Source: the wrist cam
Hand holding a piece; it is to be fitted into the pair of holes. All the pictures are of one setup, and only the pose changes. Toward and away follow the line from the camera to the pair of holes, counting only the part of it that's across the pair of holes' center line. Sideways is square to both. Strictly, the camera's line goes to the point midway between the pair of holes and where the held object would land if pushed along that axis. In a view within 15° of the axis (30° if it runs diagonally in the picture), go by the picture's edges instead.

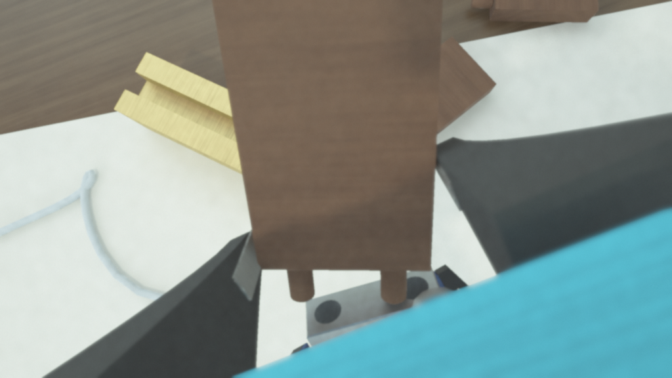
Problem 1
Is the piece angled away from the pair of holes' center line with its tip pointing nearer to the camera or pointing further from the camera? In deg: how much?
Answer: nearer, 6°
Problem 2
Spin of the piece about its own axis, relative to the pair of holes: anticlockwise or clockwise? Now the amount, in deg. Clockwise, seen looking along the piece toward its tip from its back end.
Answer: clockwise, 9°

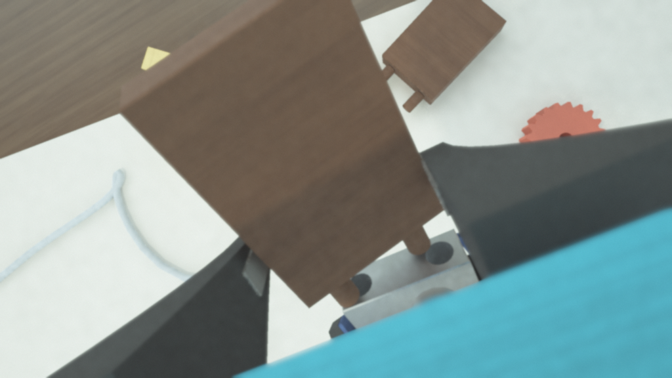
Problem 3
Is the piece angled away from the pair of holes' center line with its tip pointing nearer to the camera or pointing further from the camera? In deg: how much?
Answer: 0°
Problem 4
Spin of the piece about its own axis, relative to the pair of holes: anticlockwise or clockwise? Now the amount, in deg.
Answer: anticlockwise, 17°

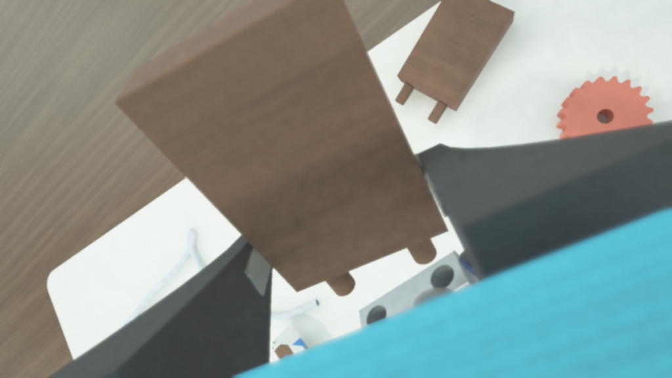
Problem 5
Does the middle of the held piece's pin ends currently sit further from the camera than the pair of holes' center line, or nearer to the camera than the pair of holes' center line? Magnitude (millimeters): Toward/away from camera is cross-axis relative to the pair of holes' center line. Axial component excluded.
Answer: nearer, 1.1 mm
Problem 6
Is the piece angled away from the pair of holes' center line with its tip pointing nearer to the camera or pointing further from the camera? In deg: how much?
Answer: further, 11°
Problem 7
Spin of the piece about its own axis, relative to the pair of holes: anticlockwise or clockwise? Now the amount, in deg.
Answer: clockwise, 1°

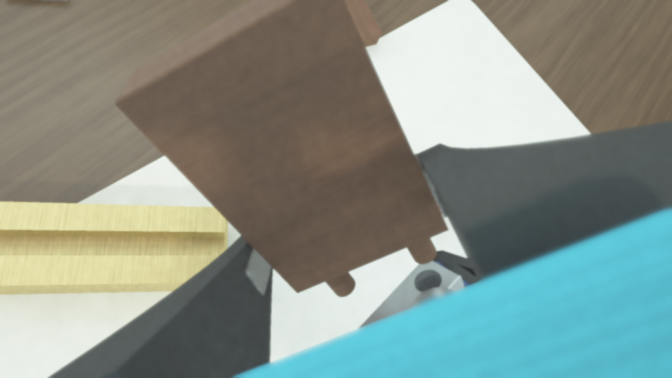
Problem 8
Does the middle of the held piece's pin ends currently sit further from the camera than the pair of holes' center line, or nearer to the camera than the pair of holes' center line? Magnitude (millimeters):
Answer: further, 9.7 mm
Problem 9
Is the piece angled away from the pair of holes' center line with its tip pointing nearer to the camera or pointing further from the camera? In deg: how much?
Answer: further, 2°
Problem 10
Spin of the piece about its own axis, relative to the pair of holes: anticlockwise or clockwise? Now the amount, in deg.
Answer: clockwise, 34°

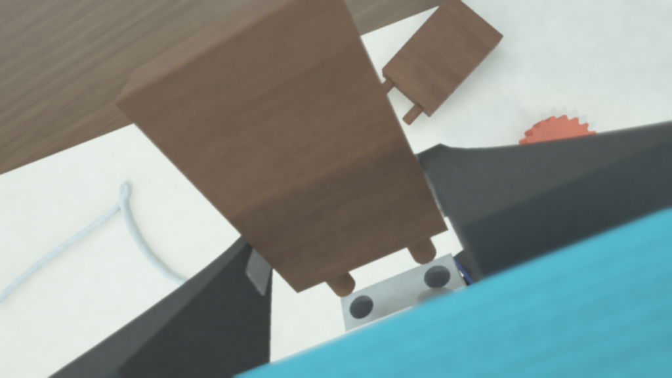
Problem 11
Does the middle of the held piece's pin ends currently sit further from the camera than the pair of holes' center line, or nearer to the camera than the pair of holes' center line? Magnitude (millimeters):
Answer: 0.0 mm
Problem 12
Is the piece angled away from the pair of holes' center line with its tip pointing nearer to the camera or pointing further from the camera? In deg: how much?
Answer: 0°
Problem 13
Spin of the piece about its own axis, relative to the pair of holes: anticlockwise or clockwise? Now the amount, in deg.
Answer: 0°

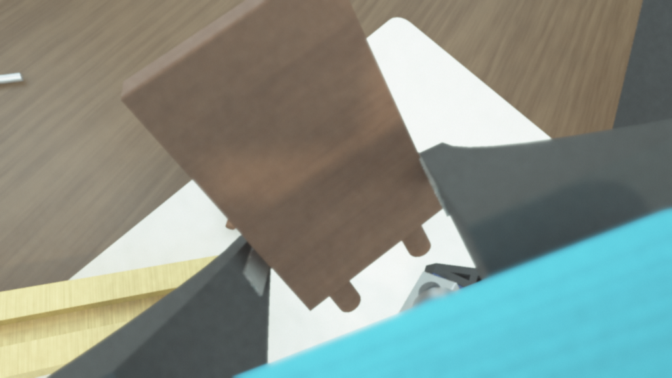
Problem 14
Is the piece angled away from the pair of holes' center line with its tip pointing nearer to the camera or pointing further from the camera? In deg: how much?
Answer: nearer, 3°
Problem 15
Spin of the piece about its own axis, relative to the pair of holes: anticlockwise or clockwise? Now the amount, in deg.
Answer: clockwise, 23°

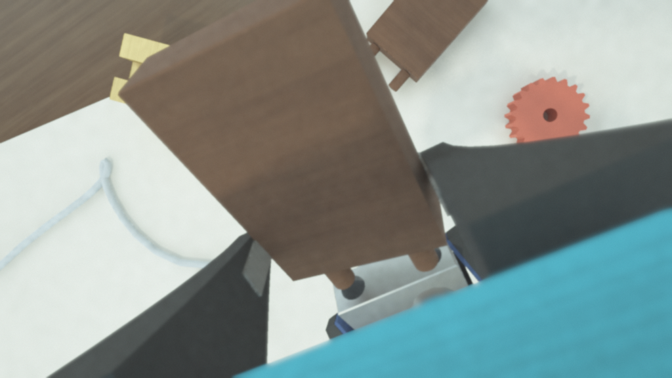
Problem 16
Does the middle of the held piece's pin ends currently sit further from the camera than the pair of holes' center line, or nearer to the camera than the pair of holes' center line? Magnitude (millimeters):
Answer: nearer, 3.0 mm
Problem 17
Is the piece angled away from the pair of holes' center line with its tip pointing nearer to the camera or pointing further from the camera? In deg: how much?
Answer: nearer, 5°
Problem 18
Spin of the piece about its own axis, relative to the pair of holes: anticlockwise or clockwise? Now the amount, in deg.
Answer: clockwise, 12°

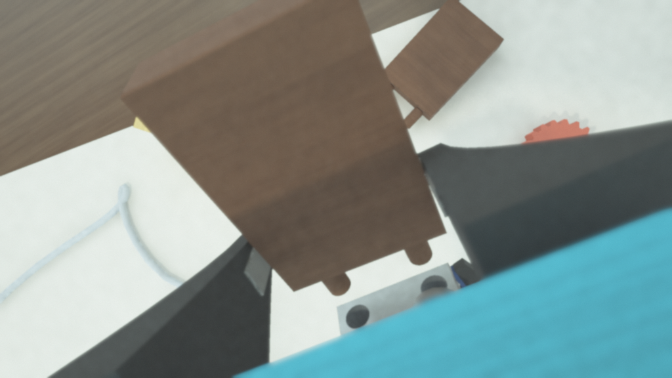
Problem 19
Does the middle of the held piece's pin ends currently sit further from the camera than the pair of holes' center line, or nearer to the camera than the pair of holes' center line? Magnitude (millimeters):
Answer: further, 2.7 mm
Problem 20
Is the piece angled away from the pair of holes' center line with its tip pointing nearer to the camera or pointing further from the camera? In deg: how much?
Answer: further, 2°
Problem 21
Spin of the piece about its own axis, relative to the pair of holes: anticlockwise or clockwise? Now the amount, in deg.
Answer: 0°
